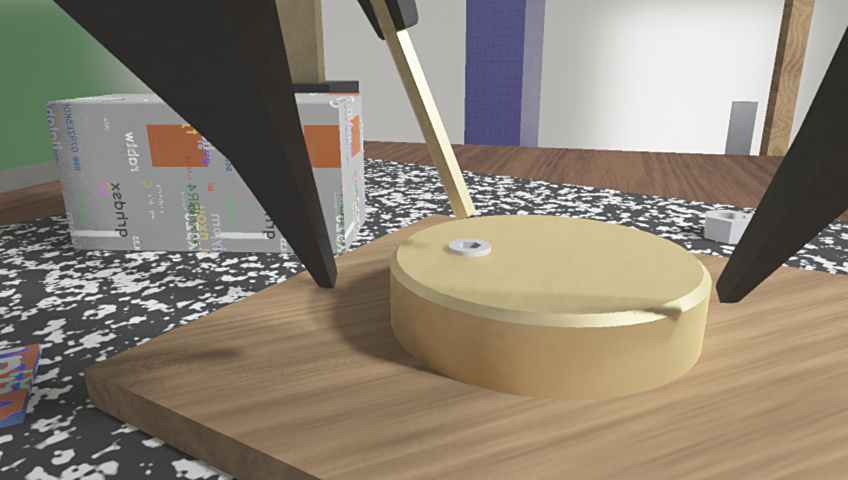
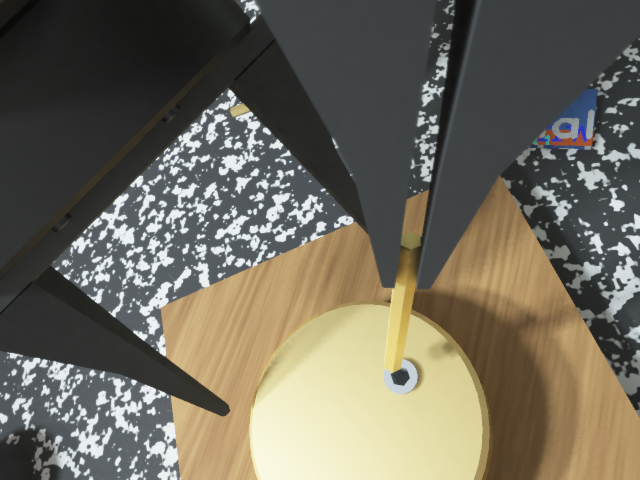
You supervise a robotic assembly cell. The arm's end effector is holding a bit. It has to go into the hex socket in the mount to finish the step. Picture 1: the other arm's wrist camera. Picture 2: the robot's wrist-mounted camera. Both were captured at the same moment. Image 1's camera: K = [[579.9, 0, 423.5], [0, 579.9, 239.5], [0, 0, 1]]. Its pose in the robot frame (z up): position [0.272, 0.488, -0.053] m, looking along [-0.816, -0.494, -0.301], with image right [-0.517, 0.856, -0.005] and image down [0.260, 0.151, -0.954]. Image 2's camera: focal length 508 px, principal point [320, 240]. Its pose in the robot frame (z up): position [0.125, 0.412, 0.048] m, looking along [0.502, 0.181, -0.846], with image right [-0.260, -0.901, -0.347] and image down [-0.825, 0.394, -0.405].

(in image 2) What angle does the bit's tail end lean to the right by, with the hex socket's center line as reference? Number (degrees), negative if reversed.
17
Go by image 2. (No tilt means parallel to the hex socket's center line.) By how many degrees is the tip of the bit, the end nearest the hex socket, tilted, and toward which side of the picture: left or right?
17° to the left
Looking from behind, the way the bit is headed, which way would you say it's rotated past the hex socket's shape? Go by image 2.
Clockwise.
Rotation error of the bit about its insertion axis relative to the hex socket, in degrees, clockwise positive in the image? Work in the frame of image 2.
+18
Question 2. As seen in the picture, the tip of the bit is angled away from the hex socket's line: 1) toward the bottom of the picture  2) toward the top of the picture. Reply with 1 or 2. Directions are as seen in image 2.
1
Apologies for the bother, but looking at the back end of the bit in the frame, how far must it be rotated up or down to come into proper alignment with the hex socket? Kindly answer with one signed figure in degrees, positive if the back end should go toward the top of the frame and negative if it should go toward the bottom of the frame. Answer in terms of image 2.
-13°
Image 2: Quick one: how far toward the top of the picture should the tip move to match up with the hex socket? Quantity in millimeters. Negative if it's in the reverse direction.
-2
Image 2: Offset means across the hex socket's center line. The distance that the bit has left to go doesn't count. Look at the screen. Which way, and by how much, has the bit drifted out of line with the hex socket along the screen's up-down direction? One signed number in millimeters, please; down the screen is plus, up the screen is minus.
-2 mm
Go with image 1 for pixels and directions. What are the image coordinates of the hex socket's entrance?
[469, 245]
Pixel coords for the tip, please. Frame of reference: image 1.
[465, 215]
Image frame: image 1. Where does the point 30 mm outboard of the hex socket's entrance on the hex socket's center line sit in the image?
[472, 111]
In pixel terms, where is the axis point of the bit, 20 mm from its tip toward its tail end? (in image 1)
[432, 130]
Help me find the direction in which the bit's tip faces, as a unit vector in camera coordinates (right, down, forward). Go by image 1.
[0.37, 0.90, 0.22]
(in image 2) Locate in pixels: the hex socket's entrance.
[400, 376]
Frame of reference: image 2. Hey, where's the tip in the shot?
[392, 364]
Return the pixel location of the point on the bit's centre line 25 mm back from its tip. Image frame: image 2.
[399, 316]
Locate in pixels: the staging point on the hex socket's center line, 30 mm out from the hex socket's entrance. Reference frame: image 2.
[372, 352]
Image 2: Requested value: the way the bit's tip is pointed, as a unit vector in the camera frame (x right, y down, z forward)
[0.05, 0.63, 0.78]
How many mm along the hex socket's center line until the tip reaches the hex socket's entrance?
7 mm
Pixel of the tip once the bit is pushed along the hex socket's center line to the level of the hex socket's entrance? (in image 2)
[398, 369]
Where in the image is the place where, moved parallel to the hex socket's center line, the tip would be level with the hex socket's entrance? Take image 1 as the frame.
[465, 247]
